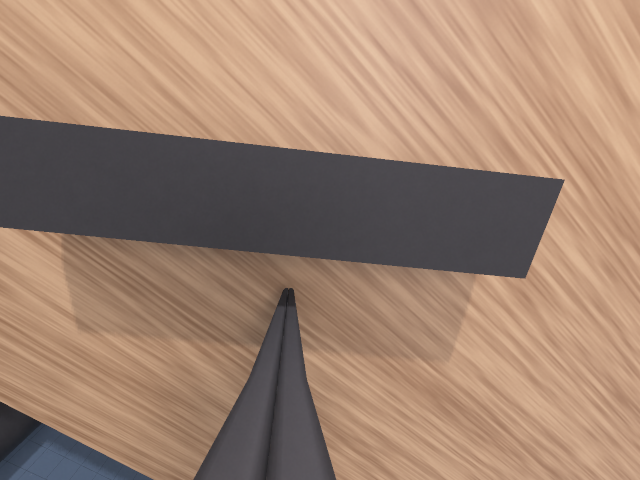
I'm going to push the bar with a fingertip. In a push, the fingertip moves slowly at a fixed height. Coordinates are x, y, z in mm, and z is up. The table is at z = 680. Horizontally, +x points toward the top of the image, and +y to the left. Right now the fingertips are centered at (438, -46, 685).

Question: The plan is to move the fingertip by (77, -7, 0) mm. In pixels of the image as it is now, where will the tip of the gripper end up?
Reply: (297, 136)

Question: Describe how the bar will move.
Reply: It slides, and turns counterclockwise by about 20° (seen from above).

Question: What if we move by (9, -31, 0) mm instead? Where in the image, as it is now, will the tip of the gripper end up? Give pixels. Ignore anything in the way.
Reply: (347, 276)

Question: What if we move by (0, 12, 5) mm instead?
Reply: (265, 295)
